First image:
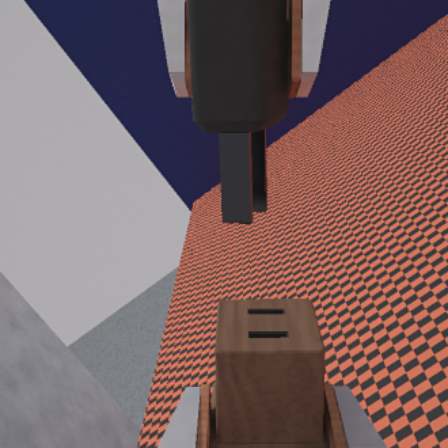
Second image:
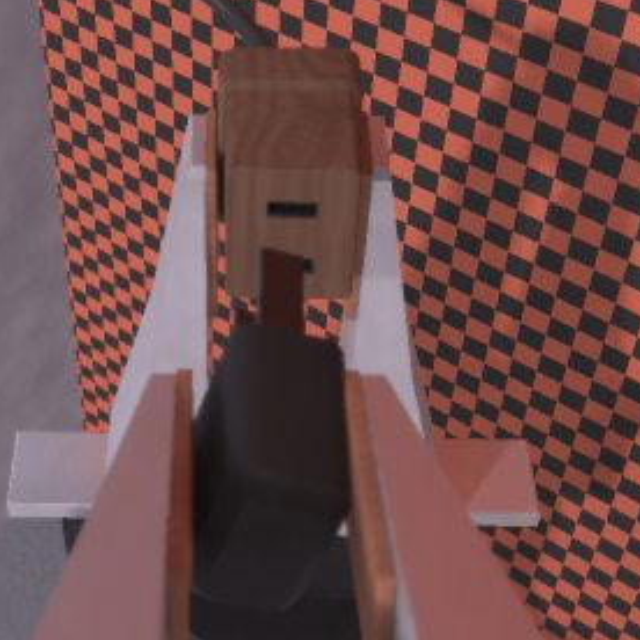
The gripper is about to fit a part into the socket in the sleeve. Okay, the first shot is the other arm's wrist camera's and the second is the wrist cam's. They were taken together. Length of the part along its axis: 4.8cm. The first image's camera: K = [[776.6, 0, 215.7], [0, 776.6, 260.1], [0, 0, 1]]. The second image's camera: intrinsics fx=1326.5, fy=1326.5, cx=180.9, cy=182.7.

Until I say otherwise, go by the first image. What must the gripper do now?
Swing the part's tail end 3 degrees toward the camera, pivoting on its tip. Roll it 16 degrees counterclockwise, as seen from its tail end. Shift the part 4.6 mm right and 10.2 mm toward the camera. Then guide it straight in.

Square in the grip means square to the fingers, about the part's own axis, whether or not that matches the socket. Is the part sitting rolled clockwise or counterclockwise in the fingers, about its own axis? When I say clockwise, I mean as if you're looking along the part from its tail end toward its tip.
Clockwise

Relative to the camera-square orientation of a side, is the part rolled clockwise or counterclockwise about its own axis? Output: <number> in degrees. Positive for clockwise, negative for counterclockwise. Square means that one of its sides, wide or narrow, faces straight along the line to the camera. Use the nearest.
16

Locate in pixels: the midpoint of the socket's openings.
(267, 322)

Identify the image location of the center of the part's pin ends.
(245, 217)

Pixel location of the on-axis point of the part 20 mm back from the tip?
(243, 123)

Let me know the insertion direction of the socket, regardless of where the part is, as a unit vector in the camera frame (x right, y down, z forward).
[0.01, 0.95, 0.30]

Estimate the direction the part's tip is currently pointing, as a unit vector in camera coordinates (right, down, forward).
[0.04, 0.97, 0.25]

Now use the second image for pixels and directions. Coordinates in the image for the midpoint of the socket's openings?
(290, 238)

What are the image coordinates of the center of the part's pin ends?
(267, 284)

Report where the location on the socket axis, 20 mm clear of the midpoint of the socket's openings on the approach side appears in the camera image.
(294, 330)

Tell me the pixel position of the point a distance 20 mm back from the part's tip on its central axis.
(266, 386)

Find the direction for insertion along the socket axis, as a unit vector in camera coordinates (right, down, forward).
[0.03, -0.67, 0.74]

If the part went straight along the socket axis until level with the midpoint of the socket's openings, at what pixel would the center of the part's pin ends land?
(265, 191)

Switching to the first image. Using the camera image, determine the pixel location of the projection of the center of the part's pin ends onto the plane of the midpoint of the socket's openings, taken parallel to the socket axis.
(246, 305)

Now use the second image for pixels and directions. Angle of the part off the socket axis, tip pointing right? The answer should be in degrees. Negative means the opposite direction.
1

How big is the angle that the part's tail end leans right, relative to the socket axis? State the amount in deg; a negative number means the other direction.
-1
